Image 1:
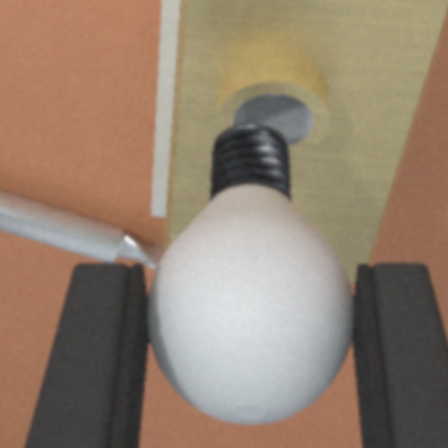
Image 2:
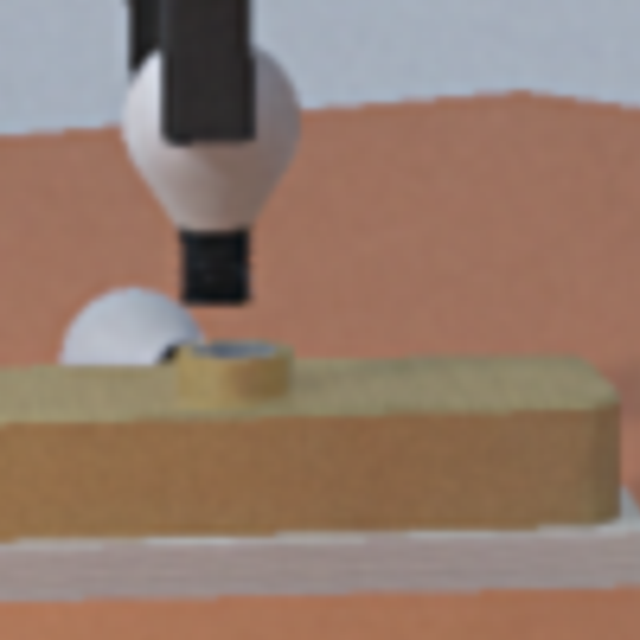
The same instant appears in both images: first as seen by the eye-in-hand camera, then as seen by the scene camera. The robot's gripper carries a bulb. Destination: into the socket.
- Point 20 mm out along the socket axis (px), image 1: [276, 225]
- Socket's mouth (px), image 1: [273, 121]
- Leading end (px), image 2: [216, 302]
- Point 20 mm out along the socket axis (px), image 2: [232, 220]
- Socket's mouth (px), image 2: [234, 349]
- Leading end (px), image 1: [250, 147]
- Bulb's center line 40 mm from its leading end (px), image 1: [250, 406]
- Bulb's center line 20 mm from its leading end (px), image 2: [213, 171]
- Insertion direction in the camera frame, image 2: [0.03, 0.99, 0.17]
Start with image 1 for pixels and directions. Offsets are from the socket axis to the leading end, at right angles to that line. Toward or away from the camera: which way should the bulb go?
Away from the camera
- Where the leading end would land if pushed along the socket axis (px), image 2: [217, 354]
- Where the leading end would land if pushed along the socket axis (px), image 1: [250, 107]
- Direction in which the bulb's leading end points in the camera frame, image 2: [0.03, 0.99, 0.17]
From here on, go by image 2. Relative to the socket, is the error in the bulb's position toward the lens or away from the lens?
Toward the lens
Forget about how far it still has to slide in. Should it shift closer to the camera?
No
